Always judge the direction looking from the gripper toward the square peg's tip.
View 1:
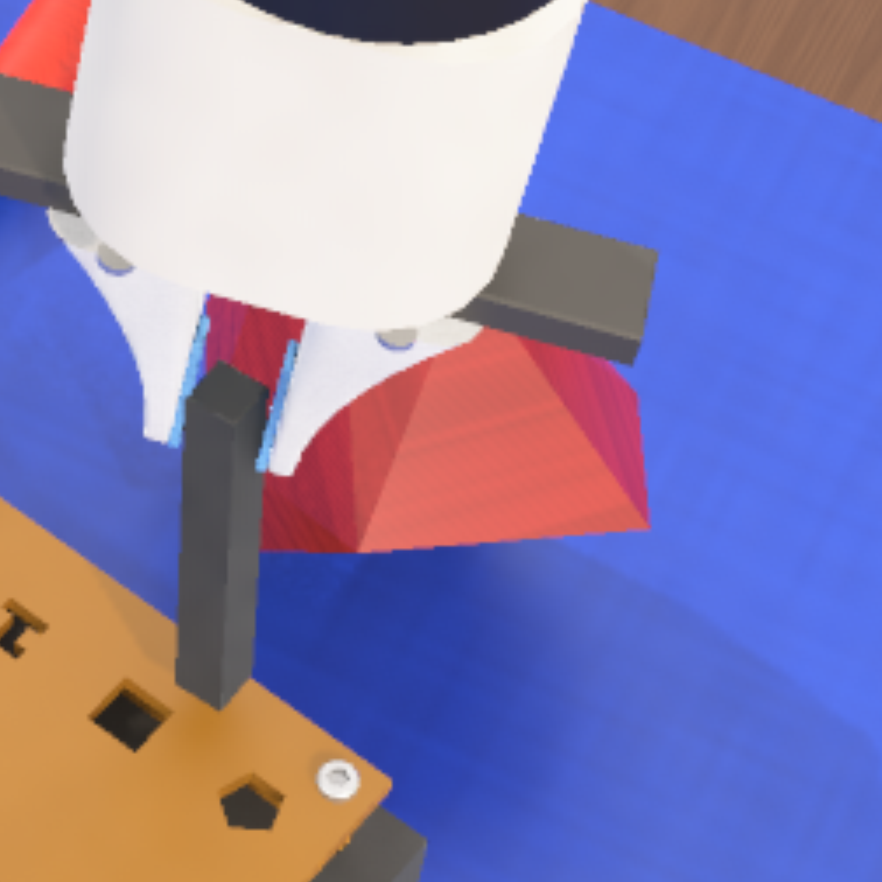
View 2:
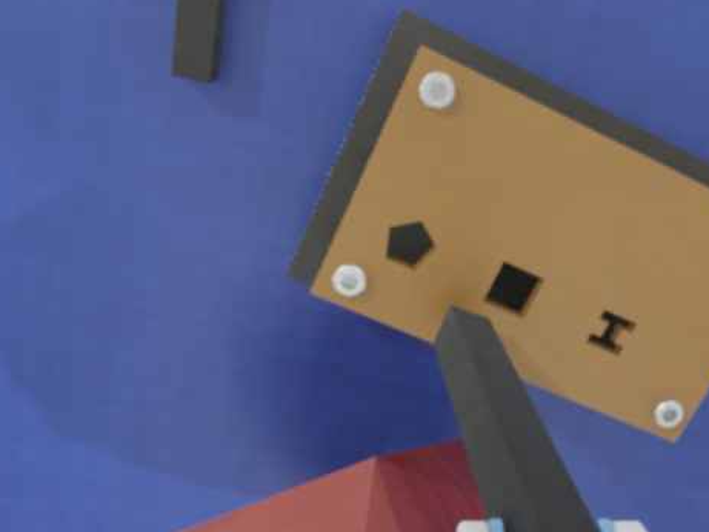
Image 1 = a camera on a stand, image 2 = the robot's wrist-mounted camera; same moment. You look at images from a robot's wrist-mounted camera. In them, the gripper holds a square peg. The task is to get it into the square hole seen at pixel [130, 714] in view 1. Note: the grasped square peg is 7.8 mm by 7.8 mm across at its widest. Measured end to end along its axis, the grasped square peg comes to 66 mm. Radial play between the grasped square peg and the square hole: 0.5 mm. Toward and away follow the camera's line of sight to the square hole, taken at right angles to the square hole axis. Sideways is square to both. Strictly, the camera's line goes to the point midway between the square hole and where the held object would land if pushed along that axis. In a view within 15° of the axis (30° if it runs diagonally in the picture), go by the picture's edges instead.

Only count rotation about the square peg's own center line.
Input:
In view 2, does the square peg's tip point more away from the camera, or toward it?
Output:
Away
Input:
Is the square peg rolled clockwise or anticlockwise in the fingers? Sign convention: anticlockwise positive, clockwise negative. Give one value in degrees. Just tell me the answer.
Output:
-23
